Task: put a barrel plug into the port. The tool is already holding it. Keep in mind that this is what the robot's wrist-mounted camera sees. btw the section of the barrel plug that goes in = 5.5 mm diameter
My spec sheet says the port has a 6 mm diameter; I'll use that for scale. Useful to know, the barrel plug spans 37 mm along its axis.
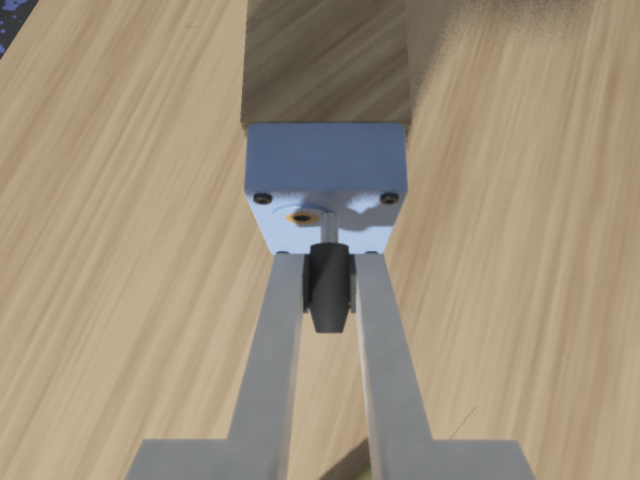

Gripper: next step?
Tilt the barrel plug's tail end 2° toward the viewer, pivoting on its tip. Shift the barrel plug 0.0087 m to the left and 0.0088 m away from the viewer. Then slide it straight in.
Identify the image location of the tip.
(329, 212)
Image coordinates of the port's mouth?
(302, 218)
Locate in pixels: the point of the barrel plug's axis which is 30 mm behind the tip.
(329, 309)
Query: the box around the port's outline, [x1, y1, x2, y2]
[293, 215, 311, 221]
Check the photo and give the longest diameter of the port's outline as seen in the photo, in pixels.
18 px
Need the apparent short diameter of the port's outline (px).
6 px
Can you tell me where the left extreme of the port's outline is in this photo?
(293, 218)
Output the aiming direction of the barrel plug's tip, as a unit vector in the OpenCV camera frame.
[0.00, -0.97, 0.25]
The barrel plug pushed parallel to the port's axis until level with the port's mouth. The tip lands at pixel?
(329, 208)
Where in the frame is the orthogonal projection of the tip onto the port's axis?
(302, 222)
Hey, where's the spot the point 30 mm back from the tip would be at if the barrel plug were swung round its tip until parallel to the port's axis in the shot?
(329, 309)
